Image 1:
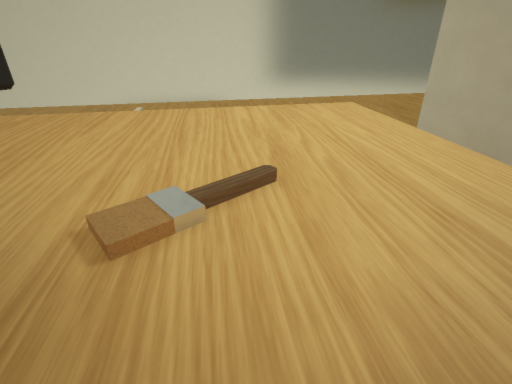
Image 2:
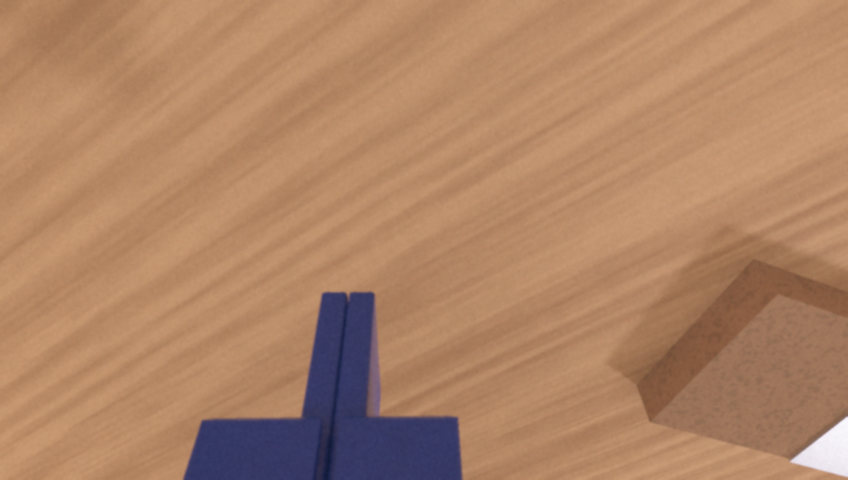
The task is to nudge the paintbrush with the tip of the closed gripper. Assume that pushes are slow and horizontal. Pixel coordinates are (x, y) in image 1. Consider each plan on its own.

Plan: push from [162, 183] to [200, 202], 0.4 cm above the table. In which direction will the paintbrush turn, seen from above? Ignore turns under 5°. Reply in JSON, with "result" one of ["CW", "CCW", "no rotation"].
{"result": "CW"}

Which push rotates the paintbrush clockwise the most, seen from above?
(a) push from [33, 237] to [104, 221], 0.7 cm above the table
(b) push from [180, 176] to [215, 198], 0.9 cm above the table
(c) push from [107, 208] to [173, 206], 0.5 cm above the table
(b)

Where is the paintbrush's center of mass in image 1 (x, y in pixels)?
[185, 204]

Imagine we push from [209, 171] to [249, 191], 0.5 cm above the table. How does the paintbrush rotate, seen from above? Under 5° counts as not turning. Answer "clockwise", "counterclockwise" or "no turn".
clockwise

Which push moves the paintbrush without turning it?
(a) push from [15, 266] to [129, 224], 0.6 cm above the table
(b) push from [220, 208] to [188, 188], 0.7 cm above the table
(a)

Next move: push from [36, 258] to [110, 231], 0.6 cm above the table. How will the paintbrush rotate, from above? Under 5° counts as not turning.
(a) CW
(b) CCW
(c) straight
c
